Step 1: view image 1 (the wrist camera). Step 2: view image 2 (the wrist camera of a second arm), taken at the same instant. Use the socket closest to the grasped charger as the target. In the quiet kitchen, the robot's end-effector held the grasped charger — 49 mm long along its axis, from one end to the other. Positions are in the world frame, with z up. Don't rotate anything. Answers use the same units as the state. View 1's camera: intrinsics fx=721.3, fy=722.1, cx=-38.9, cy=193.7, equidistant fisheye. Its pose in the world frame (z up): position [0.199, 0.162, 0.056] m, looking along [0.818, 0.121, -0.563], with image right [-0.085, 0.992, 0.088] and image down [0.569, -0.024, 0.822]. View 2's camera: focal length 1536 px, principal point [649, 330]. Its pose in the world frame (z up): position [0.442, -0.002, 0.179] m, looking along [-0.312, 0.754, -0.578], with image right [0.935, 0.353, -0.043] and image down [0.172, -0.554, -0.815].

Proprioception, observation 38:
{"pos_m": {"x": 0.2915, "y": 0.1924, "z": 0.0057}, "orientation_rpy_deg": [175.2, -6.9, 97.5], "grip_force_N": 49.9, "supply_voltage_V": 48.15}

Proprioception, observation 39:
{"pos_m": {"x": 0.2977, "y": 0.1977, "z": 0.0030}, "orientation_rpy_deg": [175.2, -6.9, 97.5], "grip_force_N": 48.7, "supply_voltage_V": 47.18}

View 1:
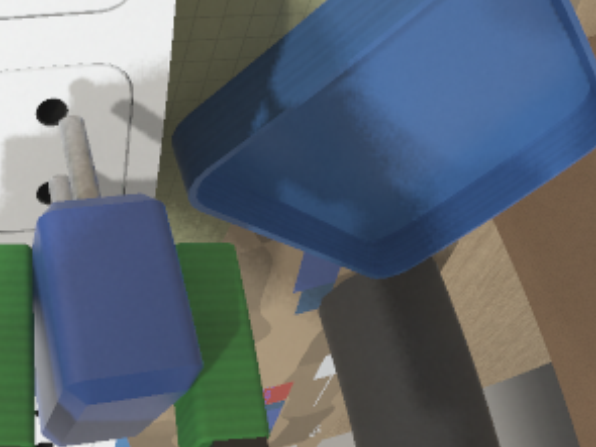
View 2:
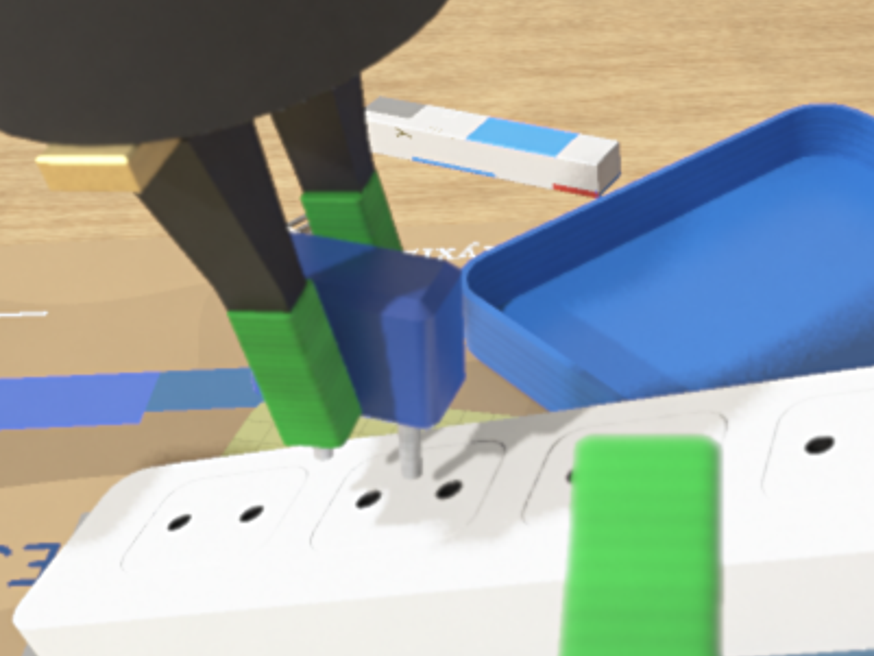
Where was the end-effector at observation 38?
{"x": 0.2915, "y": 0.1924, "z": 0.0057}
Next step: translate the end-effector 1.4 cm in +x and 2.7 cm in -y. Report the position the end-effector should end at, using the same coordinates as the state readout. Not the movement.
{"x": 0.3117, "y": 0.1707, "z": 0.0030}
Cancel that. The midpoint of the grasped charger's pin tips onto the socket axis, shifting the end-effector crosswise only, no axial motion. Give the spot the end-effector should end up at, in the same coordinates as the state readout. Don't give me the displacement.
{"x": 0.3036, "y": 0.1976, "z": 0.0048}
